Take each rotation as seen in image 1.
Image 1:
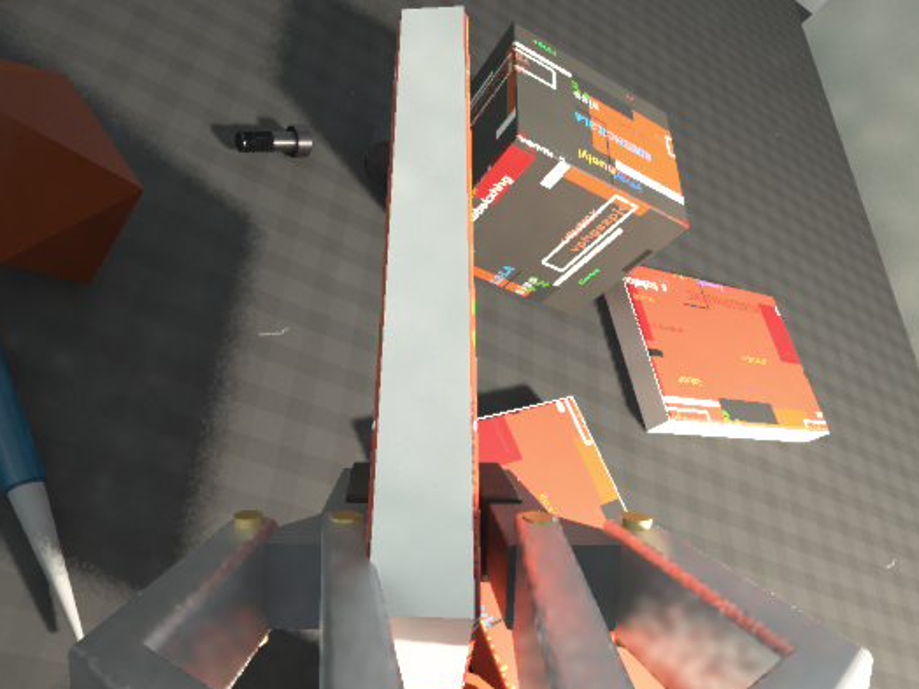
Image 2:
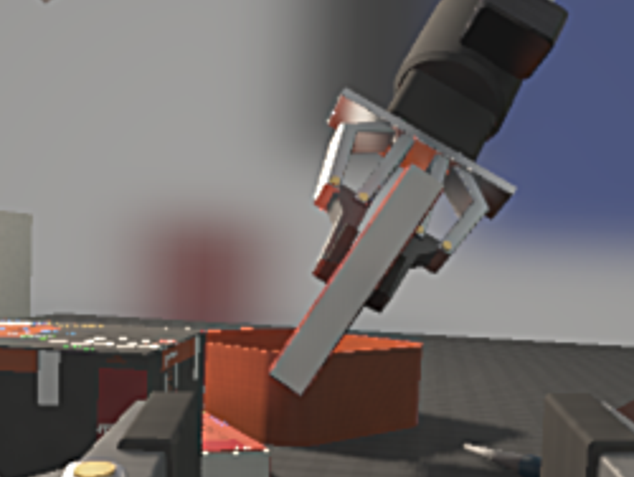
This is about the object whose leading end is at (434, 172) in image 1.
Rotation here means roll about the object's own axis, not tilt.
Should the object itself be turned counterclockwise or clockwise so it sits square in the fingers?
Clockwise
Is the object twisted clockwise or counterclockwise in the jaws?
Counterclockwise
